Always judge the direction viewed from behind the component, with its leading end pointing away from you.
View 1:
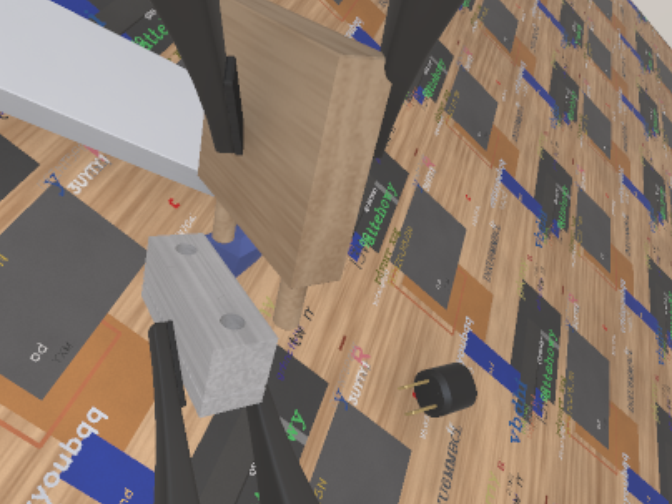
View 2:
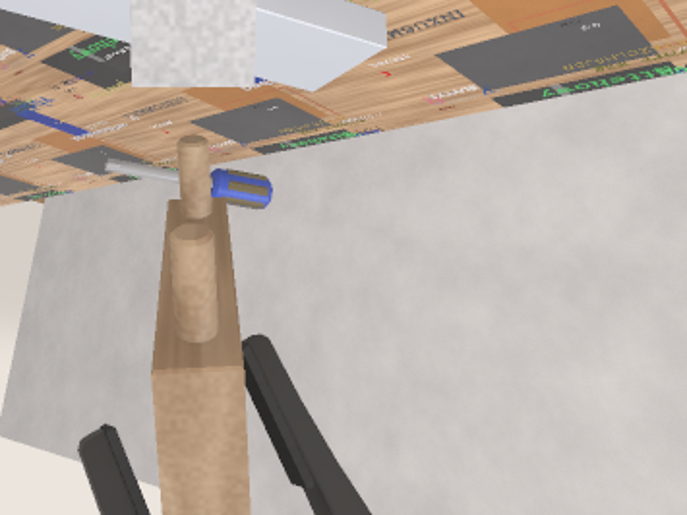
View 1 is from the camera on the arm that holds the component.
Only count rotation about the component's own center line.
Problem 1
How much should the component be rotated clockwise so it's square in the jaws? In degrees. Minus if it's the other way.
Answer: 30
